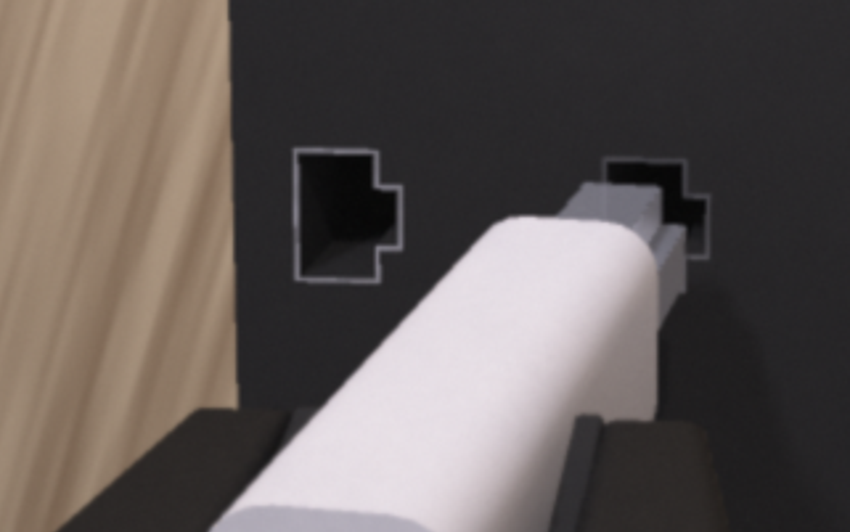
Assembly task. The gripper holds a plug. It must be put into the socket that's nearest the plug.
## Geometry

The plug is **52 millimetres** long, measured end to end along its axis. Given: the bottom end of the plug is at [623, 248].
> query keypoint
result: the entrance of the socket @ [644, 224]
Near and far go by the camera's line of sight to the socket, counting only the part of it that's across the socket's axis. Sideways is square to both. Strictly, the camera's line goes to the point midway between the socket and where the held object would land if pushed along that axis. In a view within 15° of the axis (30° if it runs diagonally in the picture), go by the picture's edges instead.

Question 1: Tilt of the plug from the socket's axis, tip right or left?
right
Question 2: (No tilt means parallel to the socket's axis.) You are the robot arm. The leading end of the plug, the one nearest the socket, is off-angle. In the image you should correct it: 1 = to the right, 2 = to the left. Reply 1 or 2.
2
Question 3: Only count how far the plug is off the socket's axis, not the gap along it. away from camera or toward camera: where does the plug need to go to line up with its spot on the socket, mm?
away from camera, 1.6 mm
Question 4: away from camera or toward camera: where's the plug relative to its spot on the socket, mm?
toward camera, 1.6 mm
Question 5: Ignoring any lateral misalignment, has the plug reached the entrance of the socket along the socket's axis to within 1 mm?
no
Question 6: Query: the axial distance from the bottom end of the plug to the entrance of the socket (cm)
0.93
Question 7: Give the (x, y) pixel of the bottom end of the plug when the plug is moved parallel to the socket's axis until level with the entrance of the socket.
[643, 206]
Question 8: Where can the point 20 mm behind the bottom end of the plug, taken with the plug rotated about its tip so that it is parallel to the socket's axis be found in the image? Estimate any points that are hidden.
[567, 365]
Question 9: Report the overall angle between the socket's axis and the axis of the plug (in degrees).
5
